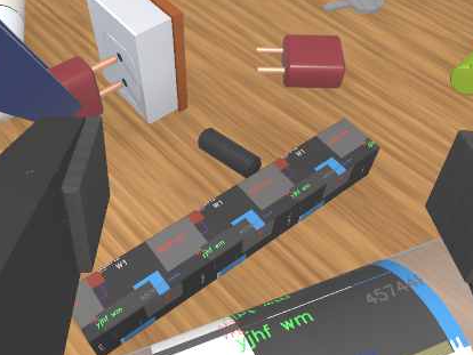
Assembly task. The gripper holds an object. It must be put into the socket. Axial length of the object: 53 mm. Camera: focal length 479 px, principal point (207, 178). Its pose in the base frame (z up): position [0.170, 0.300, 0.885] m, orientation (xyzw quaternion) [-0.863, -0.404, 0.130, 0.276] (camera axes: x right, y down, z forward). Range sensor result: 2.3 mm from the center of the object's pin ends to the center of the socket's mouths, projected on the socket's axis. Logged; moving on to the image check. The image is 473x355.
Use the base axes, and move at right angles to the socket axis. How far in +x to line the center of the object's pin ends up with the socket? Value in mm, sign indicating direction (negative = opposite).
0

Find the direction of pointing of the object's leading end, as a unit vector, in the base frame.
[0.02, 1.00, 0.00]

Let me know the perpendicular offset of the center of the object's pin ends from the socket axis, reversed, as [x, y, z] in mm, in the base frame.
[0.1, 0.0, -0.4]

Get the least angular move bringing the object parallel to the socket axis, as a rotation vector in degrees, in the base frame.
[0, 0, 0]

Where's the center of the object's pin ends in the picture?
(118, 71)

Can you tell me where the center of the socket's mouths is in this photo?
(122, 70)

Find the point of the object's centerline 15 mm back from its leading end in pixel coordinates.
(95, 82)

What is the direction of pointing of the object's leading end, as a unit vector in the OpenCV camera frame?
[0.78, -0.51, 0.36]

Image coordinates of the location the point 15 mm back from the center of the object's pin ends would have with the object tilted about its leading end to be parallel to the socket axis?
(95, 82)

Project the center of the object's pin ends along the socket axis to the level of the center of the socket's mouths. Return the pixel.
(122, 69)
